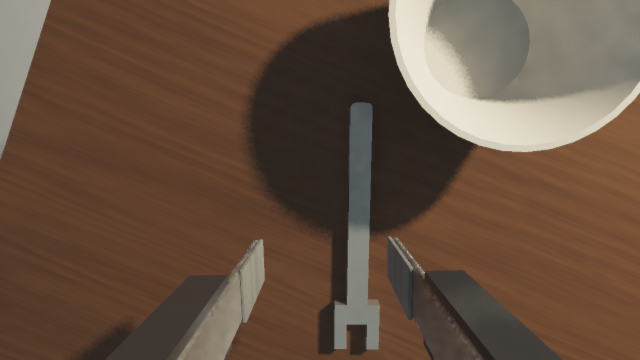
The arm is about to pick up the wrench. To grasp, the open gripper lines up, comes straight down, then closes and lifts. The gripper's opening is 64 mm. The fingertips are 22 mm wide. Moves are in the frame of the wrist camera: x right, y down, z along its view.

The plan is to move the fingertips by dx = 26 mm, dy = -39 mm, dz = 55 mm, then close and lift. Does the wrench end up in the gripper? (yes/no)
no

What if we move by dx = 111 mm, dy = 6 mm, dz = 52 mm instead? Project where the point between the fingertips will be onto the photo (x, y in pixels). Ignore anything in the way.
(486, 247)

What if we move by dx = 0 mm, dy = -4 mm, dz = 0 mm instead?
(325, 251)

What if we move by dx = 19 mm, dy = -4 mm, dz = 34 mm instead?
(355, 238)

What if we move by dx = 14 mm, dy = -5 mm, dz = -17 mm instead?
(357, 256)

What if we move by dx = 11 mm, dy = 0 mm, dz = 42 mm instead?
(341, 242)

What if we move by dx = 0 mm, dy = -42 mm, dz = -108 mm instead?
(335, 174)
